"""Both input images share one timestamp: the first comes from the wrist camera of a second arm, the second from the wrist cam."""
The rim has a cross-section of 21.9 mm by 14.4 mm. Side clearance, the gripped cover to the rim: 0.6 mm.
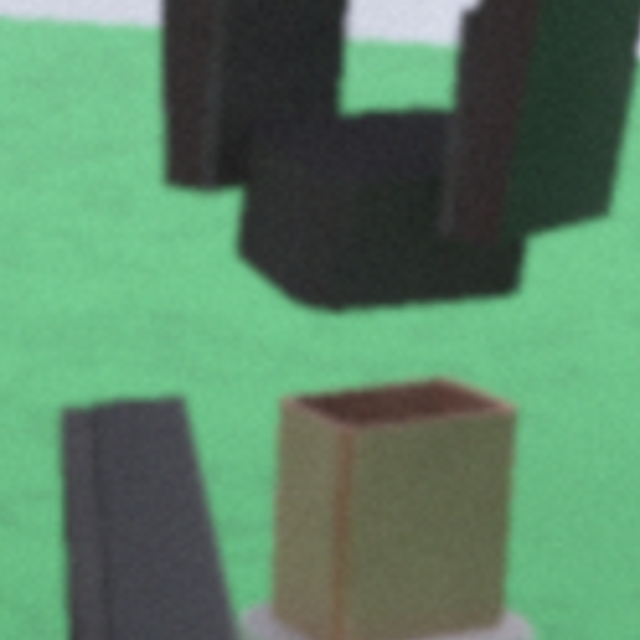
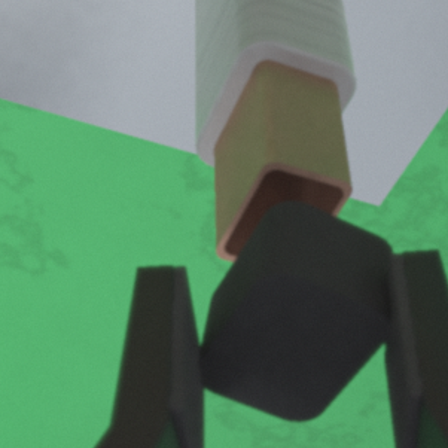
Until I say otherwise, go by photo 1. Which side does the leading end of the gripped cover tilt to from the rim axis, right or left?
left

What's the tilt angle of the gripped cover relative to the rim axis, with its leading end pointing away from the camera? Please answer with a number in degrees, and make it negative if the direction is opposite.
8

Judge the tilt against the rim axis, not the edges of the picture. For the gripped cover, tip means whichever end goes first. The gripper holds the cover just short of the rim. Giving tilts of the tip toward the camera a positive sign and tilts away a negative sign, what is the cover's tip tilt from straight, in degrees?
-8°

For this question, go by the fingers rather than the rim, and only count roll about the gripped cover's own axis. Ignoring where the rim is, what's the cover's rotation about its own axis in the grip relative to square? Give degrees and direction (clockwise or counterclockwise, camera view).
29° clockwise

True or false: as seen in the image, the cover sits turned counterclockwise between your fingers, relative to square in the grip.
False

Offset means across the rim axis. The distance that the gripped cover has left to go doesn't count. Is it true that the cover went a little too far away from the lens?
No
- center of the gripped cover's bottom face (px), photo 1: (376, 271)
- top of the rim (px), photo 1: (398, 403)
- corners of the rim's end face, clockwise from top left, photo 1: (270, 397), (447, 375), (527, 409), (345, 432)
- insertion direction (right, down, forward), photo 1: [-0.02, 0.96, 0.29]
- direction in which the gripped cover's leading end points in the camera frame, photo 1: [-0.10, 0.90, 0.44]
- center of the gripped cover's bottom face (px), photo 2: (299, 279)
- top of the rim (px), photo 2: (282, 222)
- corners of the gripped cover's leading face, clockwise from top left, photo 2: (280, 189), (406, 246), (316, 355), (201, 309)
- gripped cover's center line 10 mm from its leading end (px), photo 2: (292, 331)
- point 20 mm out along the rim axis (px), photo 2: (290, 325)
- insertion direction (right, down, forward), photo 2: [-0.08, -0.75, 0.65]
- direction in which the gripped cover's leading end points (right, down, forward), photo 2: [0.08, -0.70, 0.71]
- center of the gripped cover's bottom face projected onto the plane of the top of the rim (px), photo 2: (293, 207)
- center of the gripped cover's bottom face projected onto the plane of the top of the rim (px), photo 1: (369, 405)
